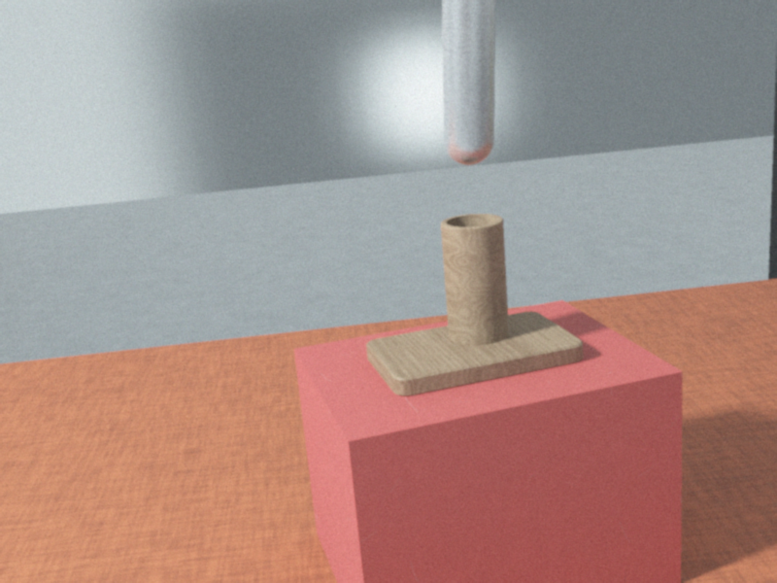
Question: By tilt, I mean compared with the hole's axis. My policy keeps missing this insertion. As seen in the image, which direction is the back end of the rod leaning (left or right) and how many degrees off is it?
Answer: Right, 3 degrees
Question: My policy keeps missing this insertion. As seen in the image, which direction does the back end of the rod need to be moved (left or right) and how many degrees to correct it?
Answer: Left, 3 degrees
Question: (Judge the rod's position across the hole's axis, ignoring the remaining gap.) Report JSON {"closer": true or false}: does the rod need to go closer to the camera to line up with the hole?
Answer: {"closer": false}
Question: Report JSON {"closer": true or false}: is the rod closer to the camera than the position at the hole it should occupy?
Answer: {"closer": true}
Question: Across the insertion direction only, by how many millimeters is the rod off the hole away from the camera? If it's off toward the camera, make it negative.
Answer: -2.9 mm
